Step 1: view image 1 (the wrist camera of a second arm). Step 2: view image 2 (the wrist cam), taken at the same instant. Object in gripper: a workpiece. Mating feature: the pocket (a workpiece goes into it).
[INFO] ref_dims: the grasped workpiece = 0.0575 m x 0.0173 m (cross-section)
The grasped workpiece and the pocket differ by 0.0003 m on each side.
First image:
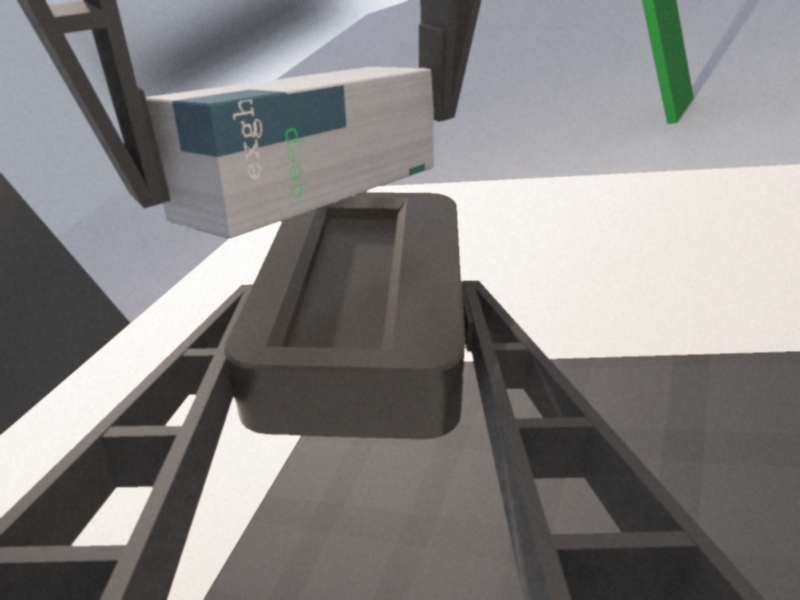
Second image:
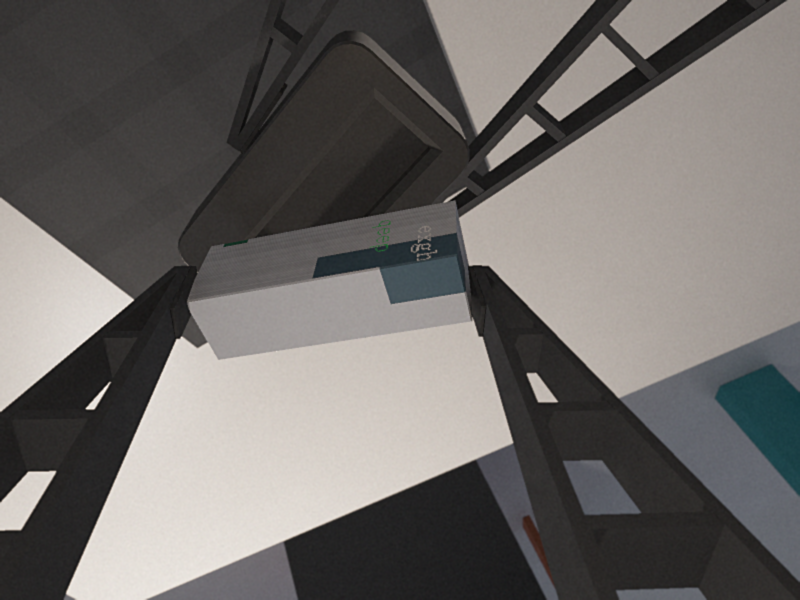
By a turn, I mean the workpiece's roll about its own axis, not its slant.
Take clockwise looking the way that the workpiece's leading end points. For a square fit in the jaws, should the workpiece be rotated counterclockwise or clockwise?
clockwise
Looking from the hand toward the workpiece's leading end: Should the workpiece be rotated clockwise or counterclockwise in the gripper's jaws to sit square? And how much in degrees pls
16° clockwise
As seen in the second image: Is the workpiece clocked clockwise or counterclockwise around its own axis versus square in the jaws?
counterclockwise
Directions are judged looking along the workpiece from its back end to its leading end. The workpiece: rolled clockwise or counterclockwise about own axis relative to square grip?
counterclockwise
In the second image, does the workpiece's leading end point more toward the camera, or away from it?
away
